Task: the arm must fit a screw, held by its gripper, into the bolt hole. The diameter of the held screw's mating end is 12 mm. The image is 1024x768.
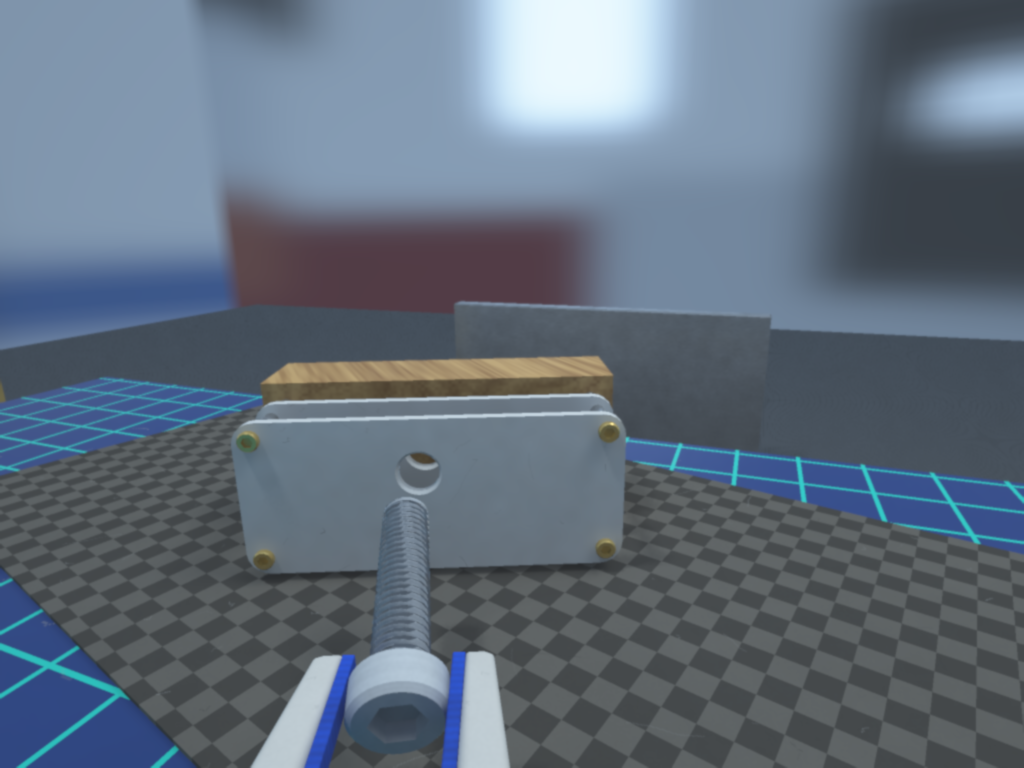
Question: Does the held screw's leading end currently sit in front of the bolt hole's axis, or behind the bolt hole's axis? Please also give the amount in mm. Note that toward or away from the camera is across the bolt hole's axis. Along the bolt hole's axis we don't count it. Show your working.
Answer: Tip at x=405, y=514, bolt hole at x=418, y=473
Gap along the axis ≈ 29.6 mm
Pushed straight in, it lands at x=418, y=469
Its miss has a component of 3.7 px toward the viewer
Scale that way ≈ 3.02 px/mm
Offset = 3.7 / 3.02 = 1.2 mm
Final answer: 1.2 mm in front
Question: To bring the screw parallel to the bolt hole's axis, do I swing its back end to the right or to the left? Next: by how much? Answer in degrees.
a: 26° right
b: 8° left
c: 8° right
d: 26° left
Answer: b
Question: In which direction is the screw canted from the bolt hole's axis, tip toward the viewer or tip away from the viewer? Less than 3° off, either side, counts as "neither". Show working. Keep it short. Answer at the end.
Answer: Tip at x=405, y=514
50 mm back along its center line: x=399, y=682
If it were straight, that would be at x=369, y=645
The difference has a component of 34.2 px away from the viewer
At about 4.64 px/mm, that's 34.2 / 4.64 = 7.4 mm
Its back end leans asin(7.4 / 50) = 9° that way, so its tip points toward the viewer
Final answer: Toward
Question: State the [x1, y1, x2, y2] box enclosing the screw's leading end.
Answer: [383, 496, 428, 532]
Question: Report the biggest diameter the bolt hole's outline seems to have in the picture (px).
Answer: 42
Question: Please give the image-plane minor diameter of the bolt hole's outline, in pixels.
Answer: 38
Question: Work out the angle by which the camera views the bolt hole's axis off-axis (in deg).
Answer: 24
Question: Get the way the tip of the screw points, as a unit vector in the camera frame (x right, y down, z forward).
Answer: [-0.13, -0.43, 0.89]
